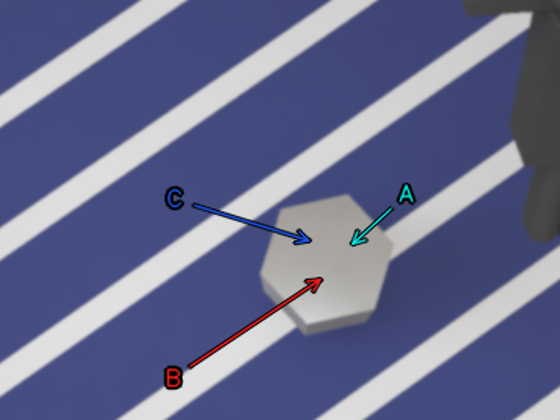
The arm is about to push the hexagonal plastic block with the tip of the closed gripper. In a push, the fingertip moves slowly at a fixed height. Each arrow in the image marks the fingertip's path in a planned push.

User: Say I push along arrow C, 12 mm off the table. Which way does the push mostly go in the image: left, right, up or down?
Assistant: right

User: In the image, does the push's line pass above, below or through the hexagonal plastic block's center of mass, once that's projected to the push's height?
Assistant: Above it

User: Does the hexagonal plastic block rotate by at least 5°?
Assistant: Yes.
